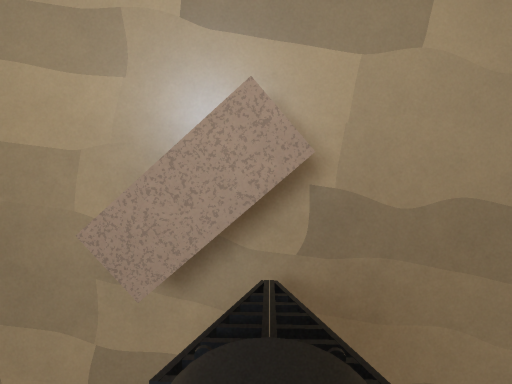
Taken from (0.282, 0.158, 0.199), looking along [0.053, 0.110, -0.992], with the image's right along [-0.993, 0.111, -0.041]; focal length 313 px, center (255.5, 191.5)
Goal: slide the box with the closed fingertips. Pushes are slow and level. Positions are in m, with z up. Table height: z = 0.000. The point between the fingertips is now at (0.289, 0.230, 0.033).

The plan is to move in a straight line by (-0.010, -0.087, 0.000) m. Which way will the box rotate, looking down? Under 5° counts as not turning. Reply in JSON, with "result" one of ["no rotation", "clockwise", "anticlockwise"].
{"result": "anticlockwise"}

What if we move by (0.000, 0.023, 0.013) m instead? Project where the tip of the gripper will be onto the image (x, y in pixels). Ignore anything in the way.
(273, 341)
